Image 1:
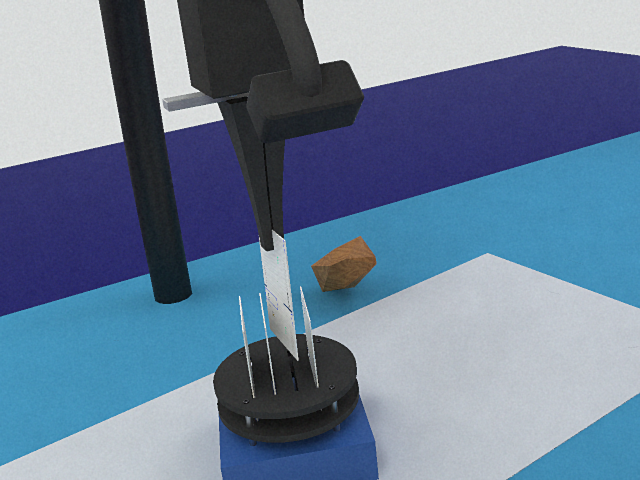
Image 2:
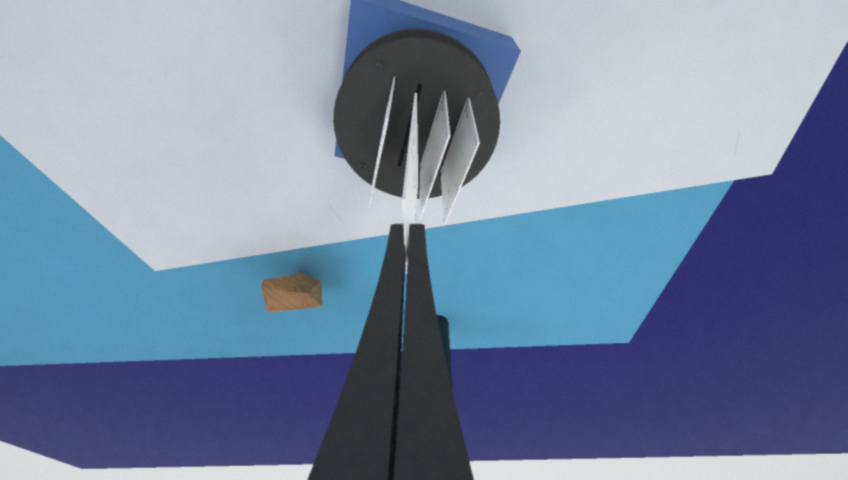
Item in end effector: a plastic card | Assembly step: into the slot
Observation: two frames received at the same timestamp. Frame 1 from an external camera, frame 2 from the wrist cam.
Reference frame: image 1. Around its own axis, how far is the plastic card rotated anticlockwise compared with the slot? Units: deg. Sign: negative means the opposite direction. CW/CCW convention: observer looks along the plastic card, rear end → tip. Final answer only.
15
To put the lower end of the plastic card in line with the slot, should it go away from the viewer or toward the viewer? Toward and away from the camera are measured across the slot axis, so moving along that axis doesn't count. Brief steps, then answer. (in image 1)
Image 1: tip at (283, 344), slot at (292, 369)
Image 2: tip at (416, 141), slot at (408, 128)
Let g be the gap along the axis, d the offset away from image 1's camera, and s the offset to the right in image 1
s ≈ -3.7 mm
In image 1 it looks 18.5 mm out along the axis: 0.85 g + 0.52 d = 18.5
In image 2 it looks 6.3 mm out along the axis: 0.44 g + 0.88 d - 0.18 s = 6.3
Solving: g = 25.7 mm, d = -6.5 mm
=> Away
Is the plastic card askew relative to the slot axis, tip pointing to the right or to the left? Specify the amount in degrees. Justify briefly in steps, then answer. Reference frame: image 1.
Tip at (283, 344)
50 mm back along its center line: (276, 278)
If it were straight, that would be at (274, 279)
The difference has a component of 1.6 px to the right
At about 1.49 px/mm, that's 1.6 / 1.49 = 1.1 mm
Its rear end leans asin(1.1 / 50) = 1° that way, so its tip points to the left
=> Left, 1 degree
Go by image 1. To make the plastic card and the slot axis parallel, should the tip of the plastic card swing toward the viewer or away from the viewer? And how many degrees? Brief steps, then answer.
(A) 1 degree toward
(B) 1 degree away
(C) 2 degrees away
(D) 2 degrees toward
If it were straight, the plastic card would be seen about 60° from end-on
It's seen about 62° from end-on
Its rear end leans 62 - 60 = 2° away from the viewer, so its tip points toward the viewer
=> C
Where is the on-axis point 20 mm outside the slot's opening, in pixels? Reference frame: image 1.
(289, 345)
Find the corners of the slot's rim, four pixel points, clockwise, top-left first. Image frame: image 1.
(286, 350), (290, 350), (298, 390), (294, 391)
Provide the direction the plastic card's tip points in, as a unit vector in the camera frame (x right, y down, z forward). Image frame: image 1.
[0.09, 0.93, 0.35]
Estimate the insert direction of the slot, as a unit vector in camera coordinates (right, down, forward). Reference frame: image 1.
[0.10, 0.92, 0.38]
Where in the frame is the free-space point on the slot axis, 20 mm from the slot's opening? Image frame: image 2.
(407, 144)
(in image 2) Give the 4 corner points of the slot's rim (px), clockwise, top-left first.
(418, 83), (422, 84), (401, 167), (397, 166)
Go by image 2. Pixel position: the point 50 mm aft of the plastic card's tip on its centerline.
(411, 197)
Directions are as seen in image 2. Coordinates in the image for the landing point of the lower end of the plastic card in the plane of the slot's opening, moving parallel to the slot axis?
(417, 121)
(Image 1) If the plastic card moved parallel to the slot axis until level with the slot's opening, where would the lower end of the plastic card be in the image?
(288, 375)
